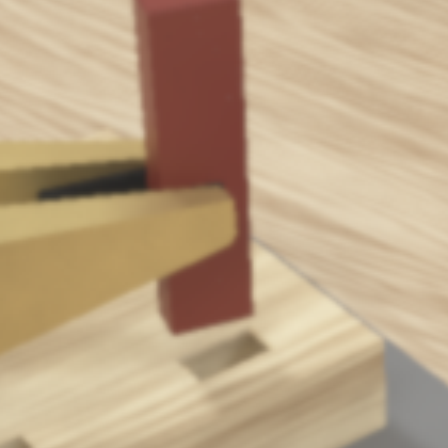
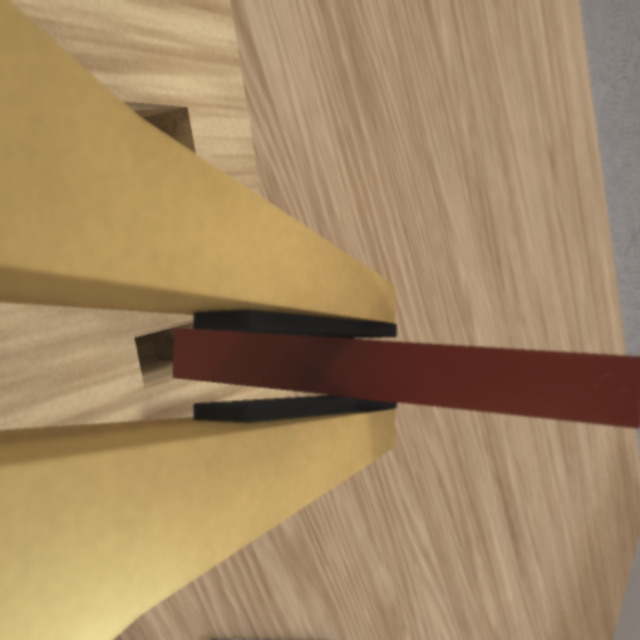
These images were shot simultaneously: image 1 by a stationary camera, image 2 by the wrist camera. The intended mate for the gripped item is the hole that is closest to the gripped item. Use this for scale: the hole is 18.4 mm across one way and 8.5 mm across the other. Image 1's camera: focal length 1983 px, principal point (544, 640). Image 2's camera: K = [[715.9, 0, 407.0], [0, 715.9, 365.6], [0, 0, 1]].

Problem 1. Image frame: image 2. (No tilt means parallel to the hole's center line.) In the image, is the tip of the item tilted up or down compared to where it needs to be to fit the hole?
up
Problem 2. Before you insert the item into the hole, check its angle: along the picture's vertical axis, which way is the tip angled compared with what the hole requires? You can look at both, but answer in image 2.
Up
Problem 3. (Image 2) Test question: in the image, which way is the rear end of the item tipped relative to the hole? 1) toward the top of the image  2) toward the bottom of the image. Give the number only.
2
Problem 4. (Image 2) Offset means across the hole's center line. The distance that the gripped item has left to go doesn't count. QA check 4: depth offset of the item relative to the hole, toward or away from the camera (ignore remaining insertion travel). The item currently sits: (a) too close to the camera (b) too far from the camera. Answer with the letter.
a
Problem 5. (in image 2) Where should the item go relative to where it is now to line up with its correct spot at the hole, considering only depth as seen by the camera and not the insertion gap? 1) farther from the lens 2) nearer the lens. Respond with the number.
1
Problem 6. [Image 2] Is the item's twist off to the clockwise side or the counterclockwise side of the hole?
clockwise
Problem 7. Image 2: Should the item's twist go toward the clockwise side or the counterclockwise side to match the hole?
counterclockwise
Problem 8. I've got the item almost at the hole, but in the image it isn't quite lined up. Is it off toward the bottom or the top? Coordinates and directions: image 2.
bottom
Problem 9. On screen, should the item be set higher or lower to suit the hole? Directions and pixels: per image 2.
higher
